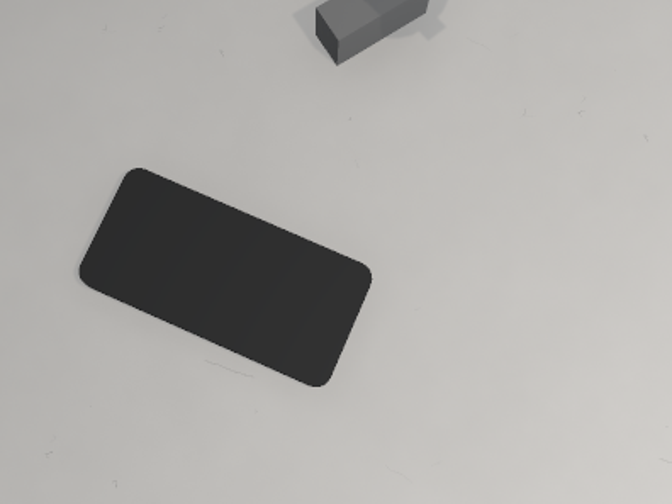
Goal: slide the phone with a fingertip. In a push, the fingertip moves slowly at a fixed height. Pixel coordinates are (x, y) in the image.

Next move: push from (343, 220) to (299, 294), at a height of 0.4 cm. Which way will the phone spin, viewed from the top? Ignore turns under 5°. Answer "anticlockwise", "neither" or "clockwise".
clockwise
